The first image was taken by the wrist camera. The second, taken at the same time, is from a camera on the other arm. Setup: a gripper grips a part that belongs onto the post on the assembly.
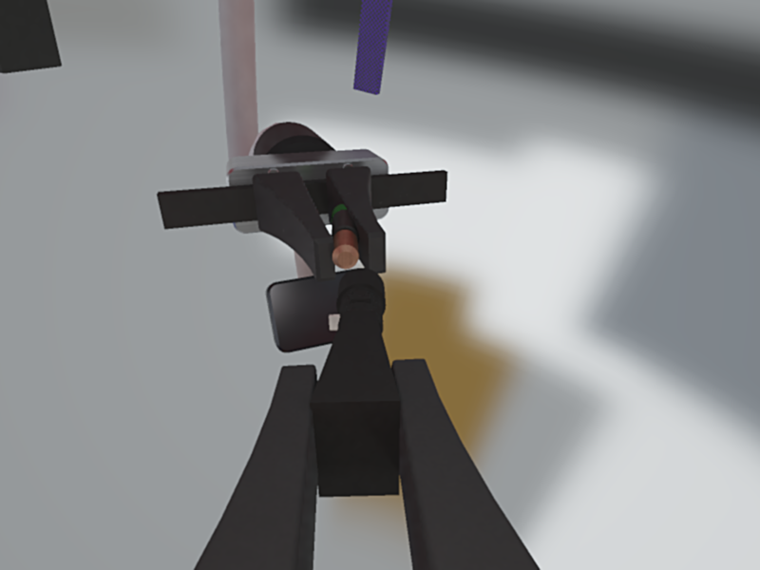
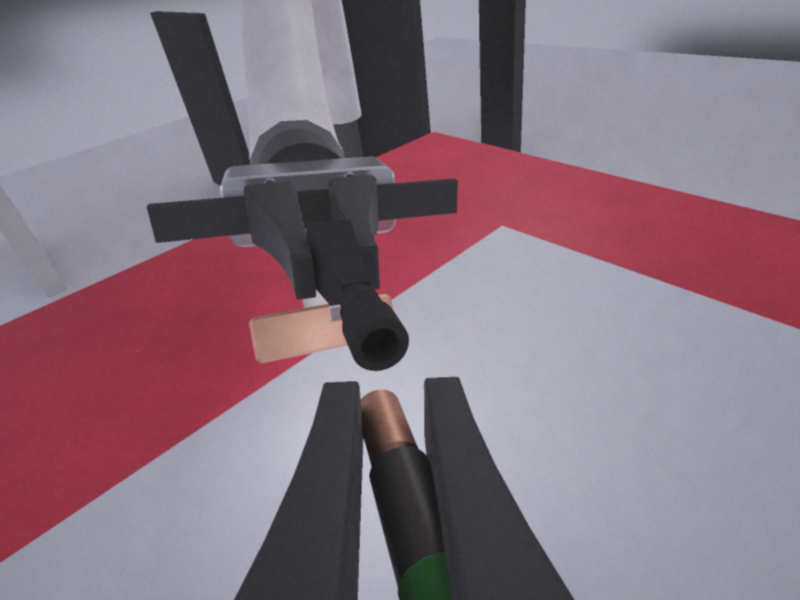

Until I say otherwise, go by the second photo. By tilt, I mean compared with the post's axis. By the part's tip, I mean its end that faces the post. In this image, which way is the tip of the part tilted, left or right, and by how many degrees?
Right, 3 degrees
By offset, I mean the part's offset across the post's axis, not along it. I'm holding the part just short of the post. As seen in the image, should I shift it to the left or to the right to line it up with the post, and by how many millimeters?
To the left, 4.9 mm
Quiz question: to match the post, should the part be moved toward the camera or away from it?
Away from it
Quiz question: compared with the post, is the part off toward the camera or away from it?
Toward it
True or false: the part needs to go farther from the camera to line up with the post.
True
